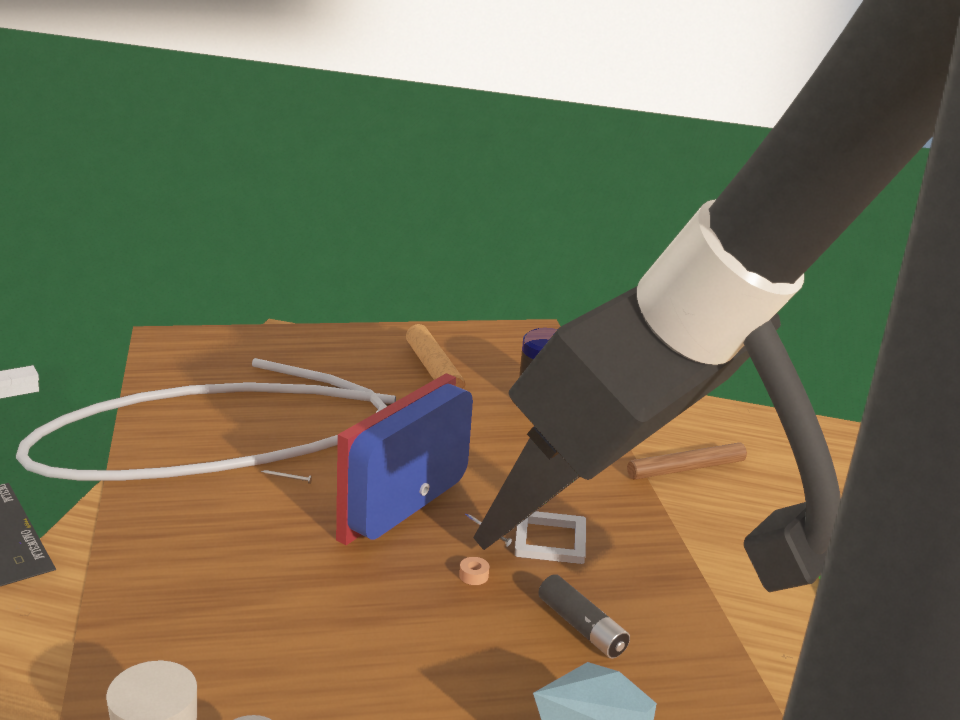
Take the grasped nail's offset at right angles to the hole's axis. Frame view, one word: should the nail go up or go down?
up
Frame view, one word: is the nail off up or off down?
down
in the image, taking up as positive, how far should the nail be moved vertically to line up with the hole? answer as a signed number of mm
+2.5 mm
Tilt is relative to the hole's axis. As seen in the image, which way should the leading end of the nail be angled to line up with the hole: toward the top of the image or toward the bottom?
bottom
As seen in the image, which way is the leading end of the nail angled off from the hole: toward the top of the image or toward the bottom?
top
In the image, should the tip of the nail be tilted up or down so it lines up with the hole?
down
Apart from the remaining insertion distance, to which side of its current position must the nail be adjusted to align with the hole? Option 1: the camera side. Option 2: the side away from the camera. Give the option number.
1
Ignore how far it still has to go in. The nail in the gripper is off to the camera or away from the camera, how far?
Away from the camera, 2.0 mm.
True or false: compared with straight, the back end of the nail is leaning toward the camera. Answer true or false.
false
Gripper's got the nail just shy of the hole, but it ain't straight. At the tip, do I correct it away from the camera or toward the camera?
Away
